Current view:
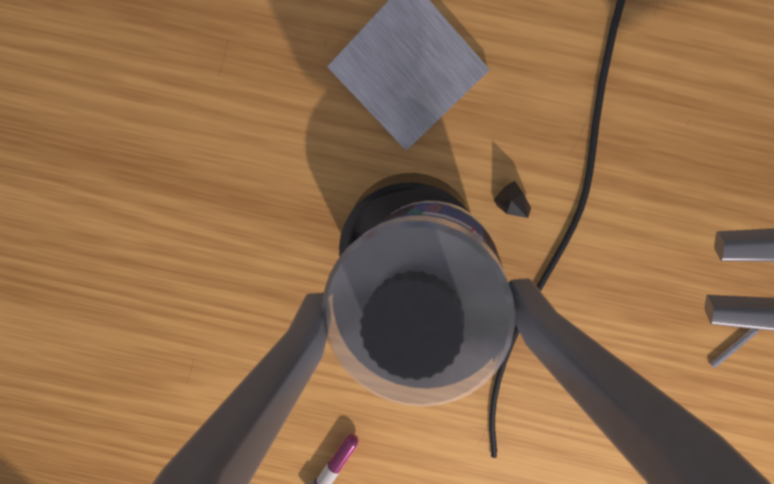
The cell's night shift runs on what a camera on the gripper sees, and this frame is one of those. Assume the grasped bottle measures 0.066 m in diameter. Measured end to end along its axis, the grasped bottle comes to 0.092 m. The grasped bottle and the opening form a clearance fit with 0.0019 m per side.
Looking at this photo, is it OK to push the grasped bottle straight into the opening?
No. Tilt the grasped bottle's rear end 5 degrees right and 7 degrees to the far side, pivoting on its leading end. Shift the grasped bottle 11.1 mm left and 2.6 mm to the far side. Then slide it straight in.

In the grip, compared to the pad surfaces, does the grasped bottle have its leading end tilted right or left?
Right

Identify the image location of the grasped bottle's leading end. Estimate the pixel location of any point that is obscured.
(431, 267)

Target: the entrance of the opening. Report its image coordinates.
(409, 253)

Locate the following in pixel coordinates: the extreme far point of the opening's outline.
(410, 310)

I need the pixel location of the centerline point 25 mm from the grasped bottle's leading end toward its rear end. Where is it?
(427, 279)

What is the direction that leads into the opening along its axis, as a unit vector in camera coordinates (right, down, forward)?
[0.06, -0.29, 0.96]

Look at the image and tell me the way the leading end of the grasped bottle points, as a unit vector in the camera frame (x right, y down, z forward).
[0.16, -0.17, 0.97]

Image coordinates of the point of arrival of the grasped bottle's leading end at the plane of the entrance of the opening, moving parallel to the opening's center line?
(429, 248)
